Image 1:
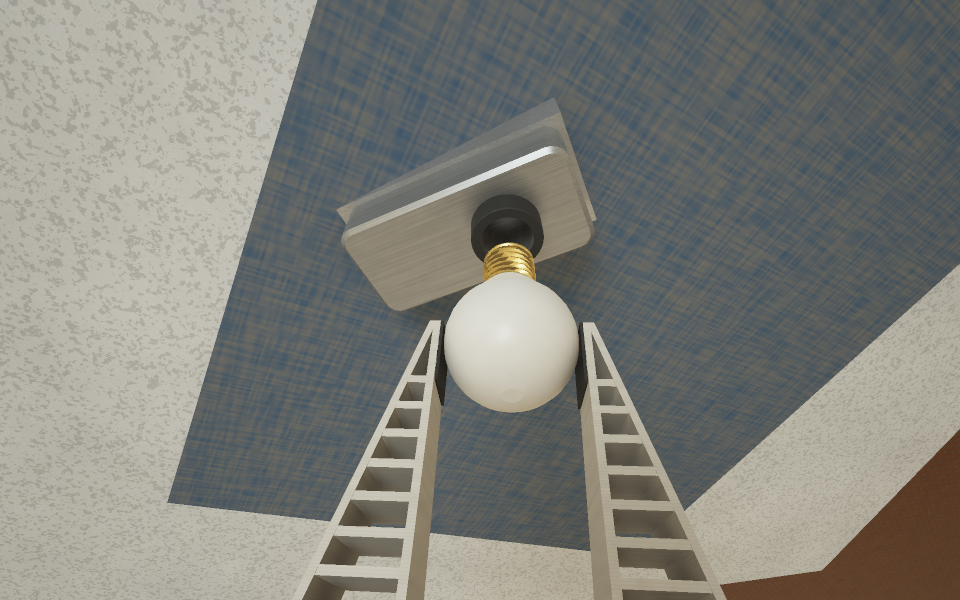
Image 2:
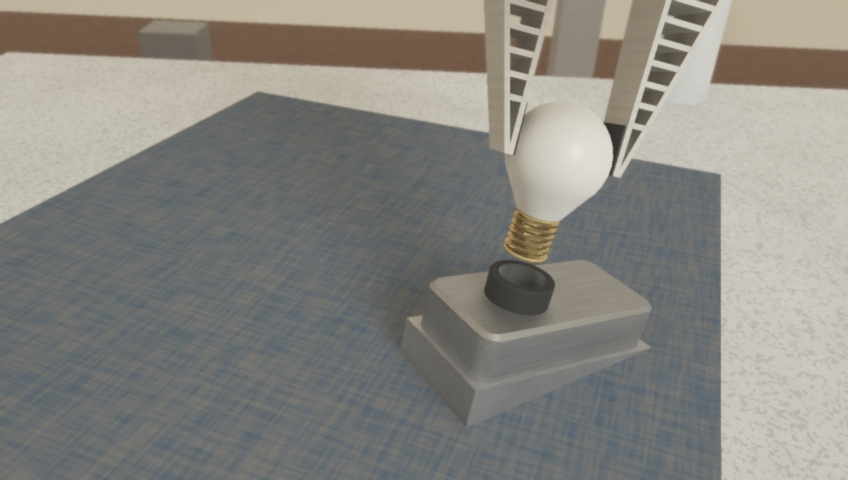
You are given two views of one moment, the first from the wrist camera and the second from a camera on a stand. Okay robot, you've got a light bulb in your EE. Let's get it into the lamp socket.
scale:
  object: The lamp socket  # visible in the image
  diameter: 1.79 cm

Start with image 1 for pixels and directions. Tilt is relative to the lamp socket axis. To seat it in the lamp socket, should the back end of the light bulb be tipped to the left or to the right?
right

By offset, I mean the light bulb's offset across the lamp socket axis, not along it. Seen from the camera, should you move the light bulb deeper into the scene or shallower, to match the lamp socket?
Shallower
